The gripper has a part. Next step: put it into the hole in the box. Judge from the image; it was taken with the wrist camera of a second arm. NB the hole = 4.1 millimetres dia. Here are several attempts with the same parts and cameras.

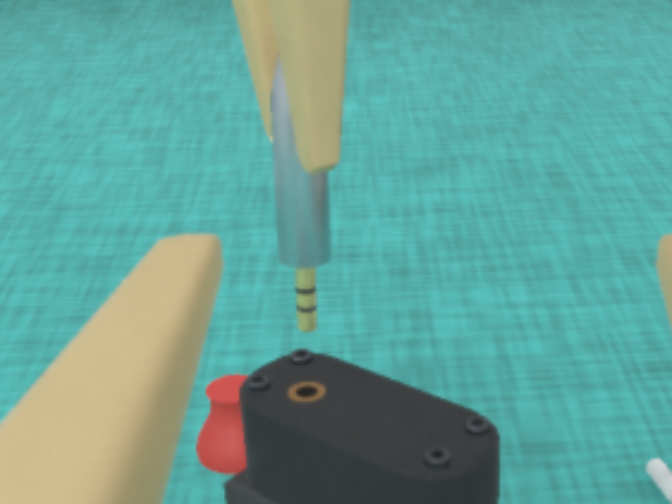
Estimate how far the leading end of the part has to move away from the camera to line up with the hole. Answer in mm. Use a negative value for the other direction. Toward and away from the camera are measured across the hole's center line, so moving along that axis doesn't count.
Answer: 0.2

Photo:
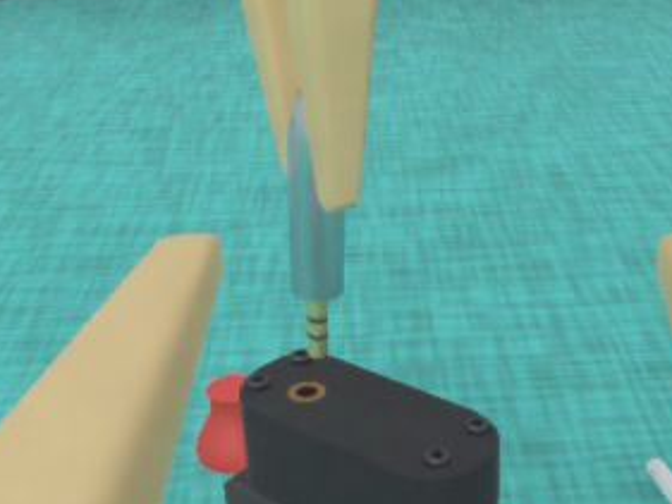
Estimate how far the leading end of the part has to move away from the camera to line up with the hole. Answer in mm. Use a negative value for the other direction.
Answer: 4.2
